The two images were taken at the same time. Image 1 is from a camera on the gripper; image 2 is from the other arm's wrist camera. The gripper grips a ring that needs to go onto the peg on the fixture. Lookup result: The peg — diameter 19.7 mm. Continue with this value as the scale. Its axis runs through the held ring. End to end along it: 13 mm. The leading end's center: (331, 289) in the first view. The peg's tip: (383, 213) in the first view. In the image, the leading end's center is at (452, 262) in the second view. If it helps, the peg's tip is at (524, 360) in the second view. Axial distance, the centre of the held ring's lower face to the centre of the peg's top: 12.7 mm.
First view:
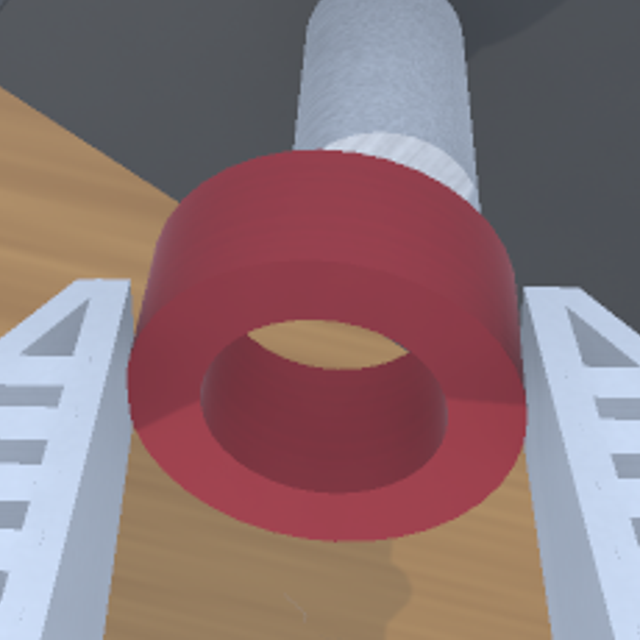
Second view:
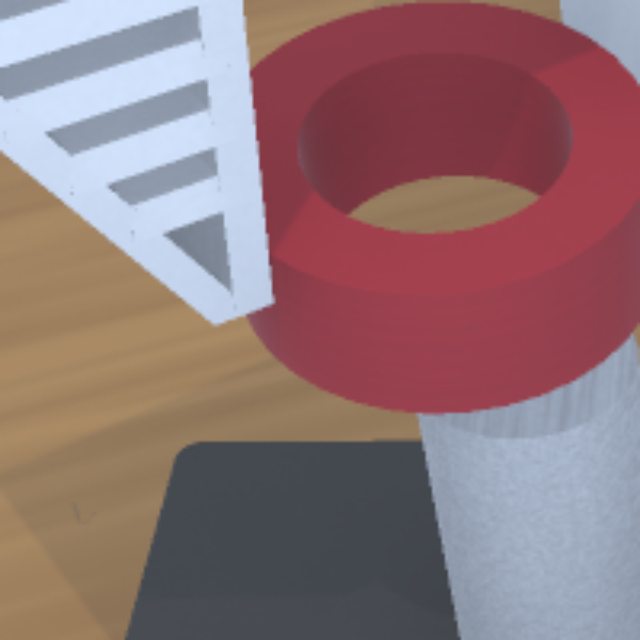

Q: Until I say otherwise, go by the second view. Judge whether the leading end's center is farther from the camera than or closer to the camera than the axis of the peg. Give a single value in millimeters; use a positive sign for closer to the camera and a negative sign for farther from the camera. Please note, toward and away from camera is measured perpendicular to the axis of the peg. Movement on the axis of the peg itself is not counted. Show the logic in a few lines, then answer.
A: The second view: leading end at (452, 262), peg at (524, 360)
The first view: leading end at (331, 289), peg at (383, 213)
Let g be the gap along the axis, d the offset away from the second view's camera, and s the offset to the right in the second view
s ≈ -4.7 mm
In the second view it looks 8.7 mm out along the axis: 0.75 g + 0.66 d + 0.01 s = 8.7
In the first view it looks 7.0 mm out along the axis: 0.62 g - 0.7 d + 0.35 s = 7.0
Solving: g = 12.7 mm, d = -1.1 mm
Answer: 1.1

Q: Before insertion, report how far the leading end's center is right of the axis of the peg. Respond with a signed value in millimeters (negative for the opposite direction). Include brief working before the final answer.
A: Leading end at (452, 262), peg at (524, 360)
Gap along the axis ≈ 12.7 mm
Pushed straight on, it lands at (471, 376)
Its miss has a component of 55.6 px left
Scale that way ≈ 11.73 px/mm
Offset = 55.6 / 11.73 = 4.7 mm
Answer: -4.7

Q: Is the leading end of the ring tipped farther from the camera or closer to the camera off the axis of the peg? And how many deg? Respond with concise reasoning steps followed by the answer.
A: Leading end at (452, 262)
10 mm back along its center line: (440, 171)
If it were straight, that would be at (436, 164)
The difference has a component of 6.6 px closer to the camera
At about 7.71 px/mm, that's 6.6 / 7.71 = 0.9 mm
Its tail end leans asin(0.9 / 10) = 5° that way, so its leading end points farther from the camera
Answer: farther, 5°

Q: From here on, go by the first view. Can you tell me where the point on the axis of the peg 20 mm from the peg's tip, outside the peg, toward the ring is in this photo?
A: (382, 359)

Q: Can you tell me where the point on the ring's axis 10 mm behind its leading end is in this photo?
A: (325, 377)

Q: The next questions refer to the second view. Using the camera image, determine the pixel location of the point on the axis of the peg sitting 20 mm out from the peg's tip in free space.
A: (499, 176)

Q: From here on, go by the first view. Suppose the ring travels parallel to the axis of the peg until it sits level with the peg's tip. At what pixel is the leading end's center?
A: (336, 202)
